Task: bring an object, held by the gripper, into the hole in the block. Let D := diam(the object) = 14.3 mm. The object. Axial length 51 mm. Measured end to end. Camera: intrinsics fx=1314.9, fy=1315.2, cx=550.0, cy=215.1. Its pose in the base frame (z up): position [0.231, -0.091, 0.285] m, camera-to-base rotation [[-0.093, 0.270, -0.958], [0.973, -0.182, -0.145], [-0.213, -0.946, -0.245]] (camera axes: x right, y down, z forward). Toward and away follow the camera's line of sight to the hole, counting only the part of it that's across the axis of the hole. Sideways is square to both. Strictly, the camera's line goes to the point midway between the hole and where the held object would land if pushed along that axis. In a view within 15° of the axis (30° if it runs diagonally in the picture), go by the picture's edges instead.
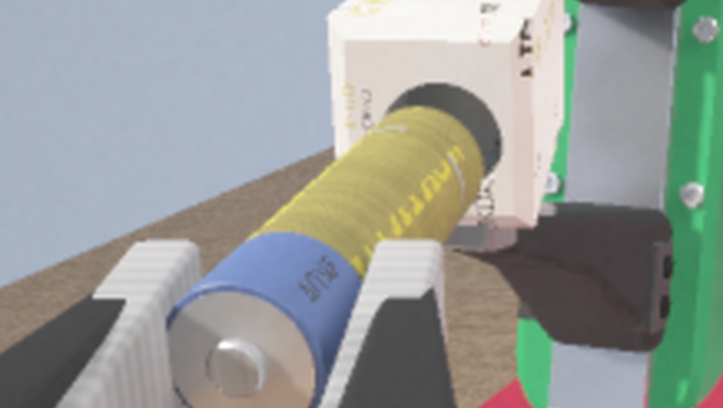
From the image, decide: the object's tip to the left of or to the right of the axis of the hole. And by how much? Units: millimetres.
left, 0.3 mm
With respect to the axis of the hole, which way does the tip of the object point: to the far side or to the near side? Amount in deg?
near side, 6°
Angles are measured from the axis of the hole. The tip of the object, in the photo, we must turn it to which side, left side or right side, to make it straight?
left
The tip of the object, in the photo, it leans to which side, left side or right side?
right
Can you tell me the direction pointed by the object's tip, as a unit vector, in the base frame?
[-0.99, 0.14, 0.07]
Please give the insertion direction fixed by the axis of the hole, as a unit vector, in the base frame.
[-1.00, 0.00, 0.07]
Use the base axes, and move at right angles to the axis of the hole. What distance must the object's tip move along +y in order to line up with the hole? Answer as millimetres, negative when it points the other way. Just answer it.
-0.1
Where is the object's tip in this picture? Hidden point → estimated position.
[424, 165]
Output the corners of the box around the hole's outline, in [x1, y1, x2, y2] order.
[378, 83, 501, 202]
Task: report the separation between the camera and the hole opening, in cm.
16.3 cm
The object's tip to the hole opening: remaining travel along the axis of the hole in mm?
10.8 mm
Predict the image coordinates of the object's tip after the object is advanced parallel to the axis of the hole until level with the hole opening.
[439, 139]
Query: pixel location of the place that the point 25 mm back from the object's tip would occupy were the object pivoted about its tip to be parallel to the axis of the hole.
[381, 240]
